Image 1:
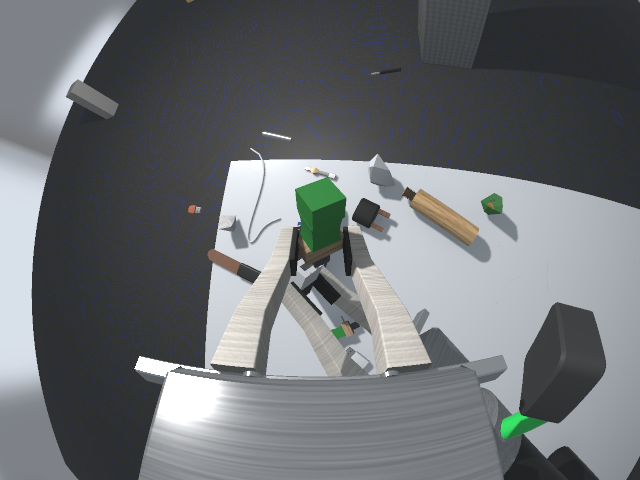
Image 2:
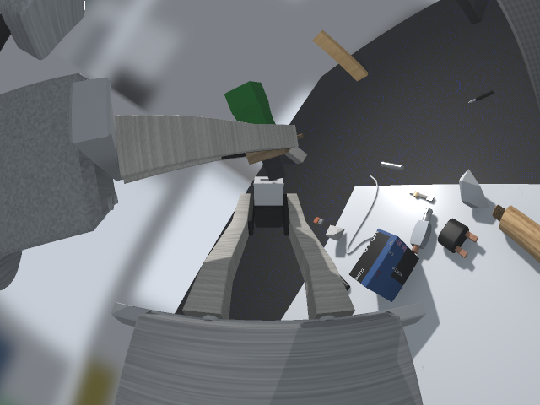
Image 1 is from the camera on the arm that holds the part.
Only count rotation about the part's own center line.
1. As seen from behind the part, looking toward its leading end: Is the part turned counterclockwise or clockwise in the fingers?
counterclockwise

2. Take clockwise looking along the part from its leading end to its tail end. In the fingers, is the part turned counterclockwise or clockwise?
clockwise

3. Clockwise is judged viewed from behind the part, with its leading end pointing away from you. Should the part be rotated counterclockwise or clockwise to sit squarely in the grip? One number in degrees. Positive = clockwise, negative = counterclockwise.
29.3
